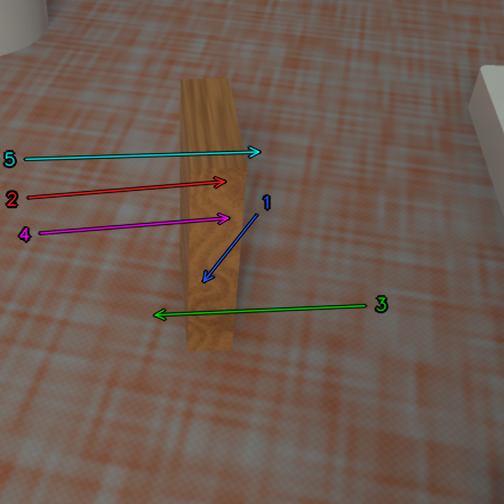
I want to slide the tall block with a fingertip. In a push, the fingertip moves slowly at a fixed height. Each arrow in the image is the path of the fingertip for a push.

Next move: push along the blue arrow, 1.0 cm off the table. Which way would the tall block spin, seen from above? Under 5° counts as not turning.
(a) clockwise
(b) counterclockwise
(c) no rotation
b
